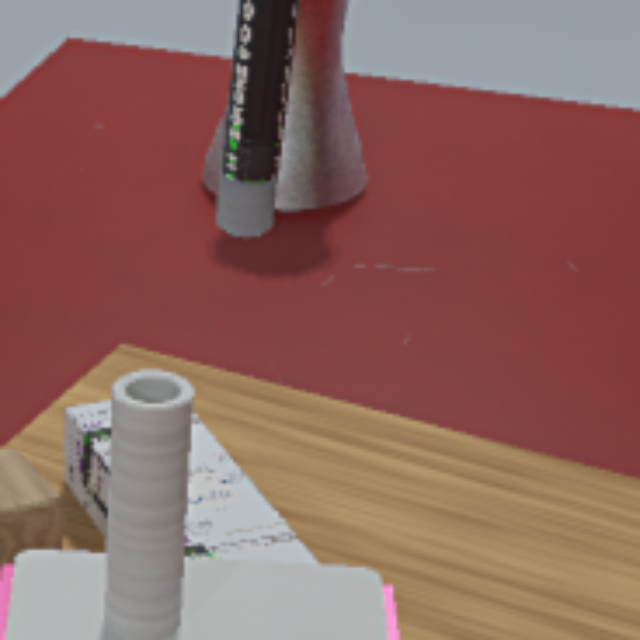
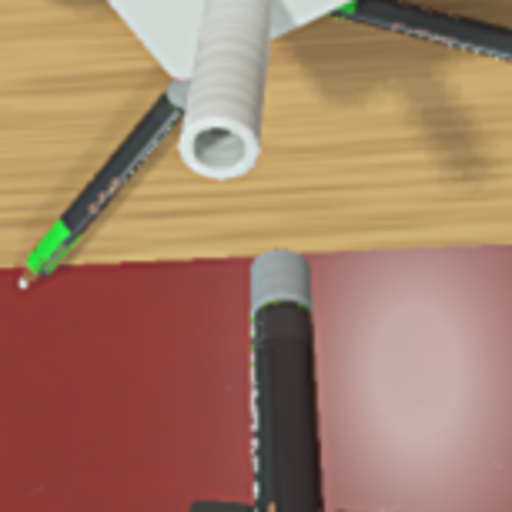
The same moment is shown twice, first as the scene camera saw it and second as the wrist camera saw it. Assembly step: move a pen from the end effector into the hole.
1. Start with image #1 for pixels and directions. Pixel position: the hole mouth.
[152, 388]
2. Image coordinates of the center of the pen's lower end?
[243, 226]
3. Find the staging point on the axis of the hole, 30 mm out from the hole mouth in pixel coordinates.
[160, 212]
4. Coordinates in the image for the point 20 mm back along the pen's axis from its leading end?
[257, 104]
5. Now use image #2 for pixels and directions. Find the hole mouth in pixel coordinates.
[218, 150]
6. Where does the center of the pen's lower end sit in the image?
[280, 264]
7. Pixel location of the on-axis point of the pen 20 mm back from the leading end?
[284, 385]
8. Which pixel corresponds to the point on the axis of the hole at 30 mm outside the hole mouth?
[199, 290]
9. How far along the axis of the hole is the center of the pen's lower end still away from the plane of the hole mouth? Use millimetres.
29.0 mm
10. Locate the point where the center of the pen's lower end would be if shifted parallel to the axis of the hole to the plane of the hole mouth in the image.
[290, 129]
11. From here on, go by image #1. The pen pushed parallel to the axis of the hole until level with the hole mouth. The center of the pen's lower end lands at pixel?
[232, 398]
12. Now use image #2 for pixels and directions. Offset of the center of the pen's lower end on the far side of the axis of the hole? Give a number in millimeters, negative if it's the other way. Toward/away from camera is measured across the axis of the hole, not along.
-5.7
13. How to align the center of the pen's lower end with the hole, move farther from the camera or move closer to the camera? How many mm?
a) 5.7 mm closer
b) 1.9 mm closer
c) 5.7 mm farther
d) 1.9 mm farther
c
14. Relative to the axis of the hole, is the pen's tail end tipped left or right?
Right
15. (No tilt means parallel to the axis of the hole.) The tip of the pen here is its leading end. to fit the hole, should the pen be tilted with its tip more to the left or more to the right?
right
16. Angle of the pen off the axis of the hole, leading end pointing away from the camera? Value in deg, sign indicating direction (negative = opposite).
-3
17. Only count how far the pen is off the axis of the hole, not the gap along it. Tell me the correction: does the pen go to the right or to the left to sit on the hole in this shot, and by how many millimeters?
To the left, 10.7 millimeters
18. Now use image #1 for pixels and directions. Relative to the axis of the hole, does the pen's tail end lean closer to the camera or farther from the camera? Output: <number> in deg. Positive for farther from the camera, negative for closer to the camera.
-5
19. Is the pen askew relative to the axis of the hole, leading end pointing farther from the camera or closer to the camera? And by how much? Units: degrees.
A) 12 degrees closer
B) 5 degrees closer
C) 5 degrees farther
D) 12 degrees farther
C
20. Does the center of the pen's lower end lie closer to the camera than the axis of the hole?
Yes
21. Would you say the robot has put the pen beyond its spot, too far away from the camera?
No
